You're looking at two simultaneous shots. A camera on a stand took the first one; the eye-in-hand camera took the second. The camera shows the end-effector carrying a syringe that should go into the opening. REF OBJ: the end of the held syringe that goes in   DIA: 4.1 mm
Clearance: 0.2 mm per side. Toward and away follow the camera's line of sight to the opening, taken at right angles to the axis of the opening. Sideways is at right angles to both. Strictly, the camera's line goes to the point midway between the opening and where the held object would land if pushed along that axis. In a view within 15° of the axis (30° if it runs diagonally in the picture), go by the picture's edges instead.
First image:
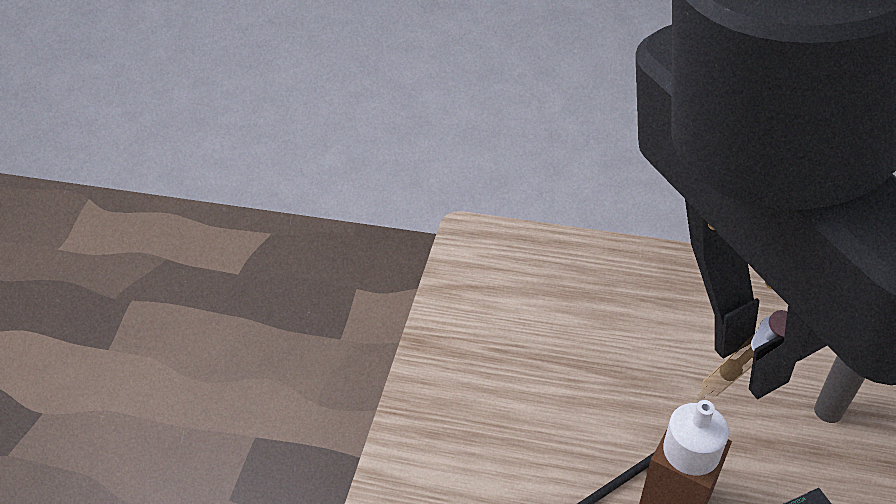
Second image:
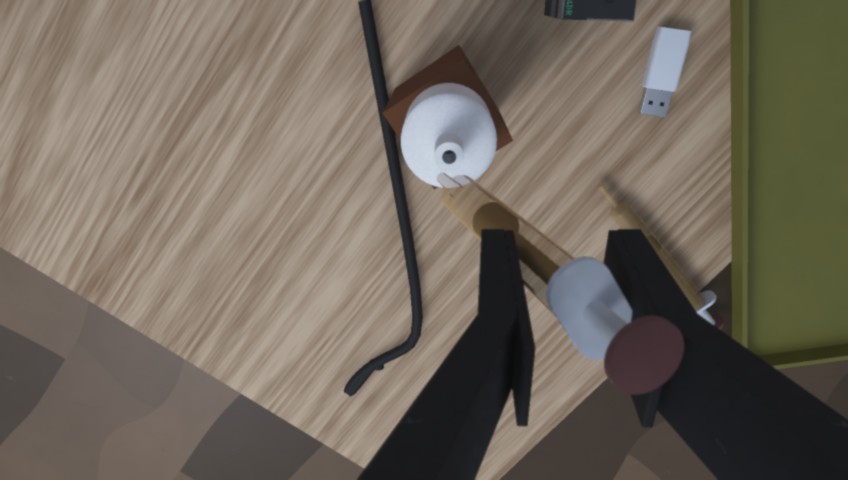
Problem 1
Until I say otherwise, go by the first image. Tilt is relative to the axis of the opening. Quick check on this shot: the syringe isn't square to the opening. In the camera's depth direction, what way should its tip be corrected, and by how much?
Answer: Toward the camera, 11°
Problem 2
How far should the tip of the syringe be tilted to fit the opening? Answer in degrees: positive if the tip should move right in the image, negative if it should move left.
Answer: +14°
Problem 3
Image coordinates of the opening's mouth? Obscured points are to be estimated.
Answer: (705, 407)
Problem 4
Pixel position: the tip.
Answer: (700, 396)
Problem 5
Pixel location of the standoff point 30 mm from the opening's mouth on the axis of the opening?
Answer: (716, 375)
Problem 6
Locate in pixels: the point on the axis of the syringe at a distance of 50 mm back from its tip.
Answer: (737, 364)
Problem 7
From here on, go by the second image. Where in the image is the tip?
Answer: (441, 177)
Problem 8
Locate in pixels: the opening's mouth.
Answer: (449, 157)
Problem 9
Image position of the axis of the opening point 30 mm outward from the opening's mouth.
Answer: (450, 185)
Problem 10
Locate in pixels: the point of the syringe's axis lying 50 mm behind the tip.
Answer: (509, 236)
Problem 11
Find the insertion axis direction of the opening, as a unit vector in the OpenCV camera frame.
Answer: [0.03, -0.38, 0.93]
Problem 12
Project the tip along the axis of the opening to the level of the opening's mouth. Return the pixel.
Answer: (442, 169)
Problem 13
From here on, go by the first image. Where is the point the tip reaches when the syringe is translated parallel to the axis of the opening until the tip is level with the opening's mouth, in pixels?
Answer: (697, 406)
